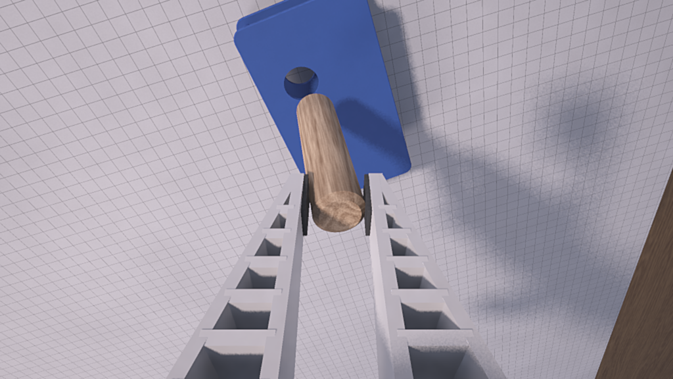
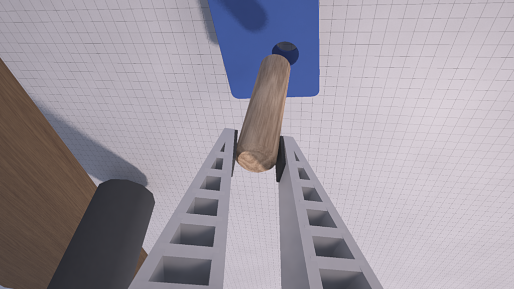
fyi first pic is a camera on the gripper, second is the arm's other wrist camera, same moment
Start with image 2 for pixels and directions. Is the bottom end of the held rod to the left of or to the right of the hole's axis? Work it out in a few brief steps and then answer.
Tip at [275, 66], hole at [285, 54]
Gap along the axis ≈ 22.0 mm
Pushed straight in, it lands at [279, 47]
Its miss has a component of 6.7 px left
Scale that way ≈ 1.57 px/mm
Offset = 6.7 / 1.57 = 4.3 mm
Final answer: Left
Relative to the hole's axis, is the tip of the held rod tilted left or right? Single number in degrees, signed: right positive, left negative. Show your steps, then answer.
Tip at [275, 66]
50 mm back along its center line: [262, 123]
If it were straight, that would be at [263, 123]
The difference has a component of 0.8 px left
At about 2.18 px/mm, that's 0.8 / 2.18 = 0.4 mm
Its rear end leans asin(0.4 / 50) = 0° that way
Final answer: 0
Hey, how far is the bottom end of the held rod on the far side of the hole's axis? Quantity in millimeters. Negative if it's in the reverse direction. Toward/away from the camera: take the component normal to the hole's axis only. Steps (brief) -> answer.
Image 2: tip at [275, 66], hole at [285, 54]
Image 1: tip at [315, 109], hole at [301, 83]
Let g be the gap along the axis, d the offset away from image 2's camera, and s the offset to the right in image 2
s ≈ -4.3 mm
In image 2 it looks 7.3 mm out along the axis: 0.48 g + 0.87 d + 0.02 s = 7.3
In image 1 it looks 12.2 mm out along the axis: 0.39 g - 0.92 d - 0.05 s = 12.2
Solving: g = 22.1 mm, d = -3.7 mm
Final answer: -3.7
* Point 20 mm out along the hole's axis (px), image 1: [304, 101]
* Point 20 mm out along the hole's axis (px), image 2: [282, 71]
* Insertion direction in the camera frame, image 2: [0.15, -0.69, 0.70]
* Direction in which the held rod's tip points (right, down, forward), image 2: [0.16, -0.69, 0.70]
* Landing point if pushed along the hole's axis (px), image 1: [310, 89]
